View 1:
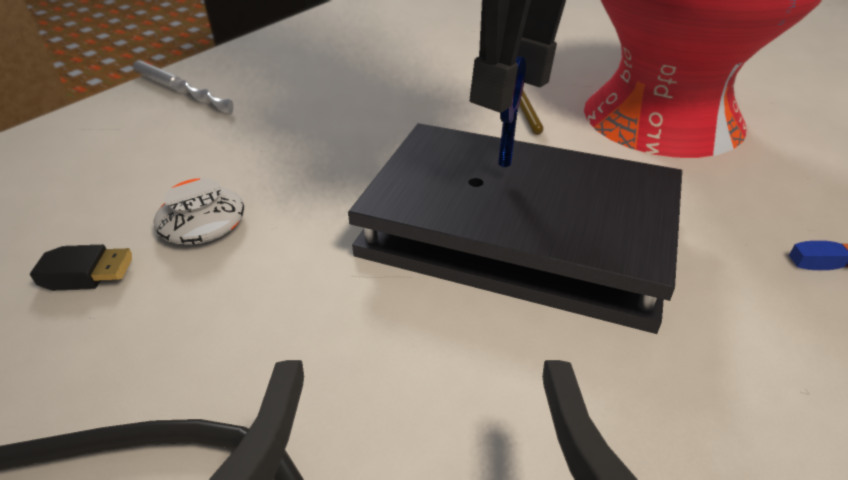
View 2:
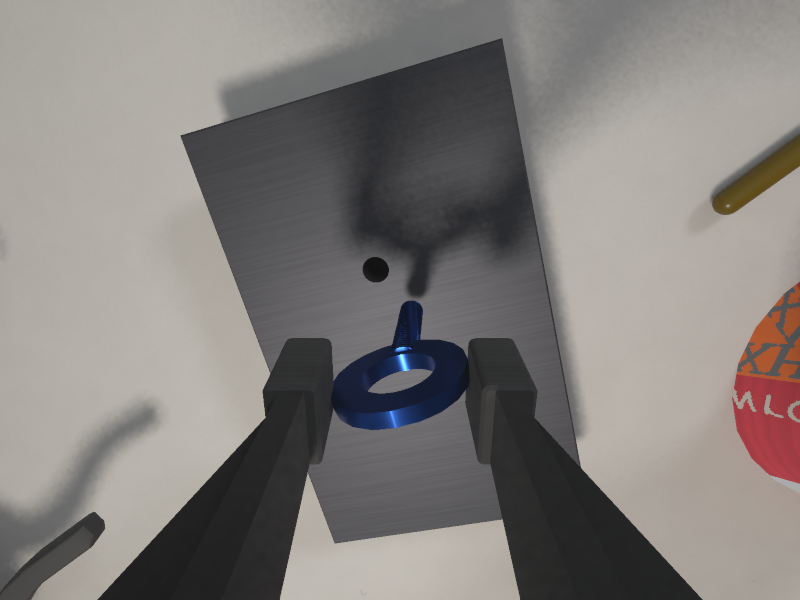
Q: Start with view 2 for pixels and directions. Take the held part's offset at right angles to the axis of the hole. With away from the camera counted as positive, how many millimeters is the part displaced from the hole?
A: 4.1 mm

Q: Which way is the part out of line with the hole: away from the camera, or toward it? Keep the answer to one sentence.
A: It is out of line away from the camera.

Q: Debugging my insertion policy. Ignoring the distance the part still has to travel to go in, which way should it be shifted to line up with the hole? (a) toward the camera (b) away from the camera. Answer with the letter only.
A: a

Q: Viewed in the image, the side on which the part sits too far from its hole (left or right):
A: Right

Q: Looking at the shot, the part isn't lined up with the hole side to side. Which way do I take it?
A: Left
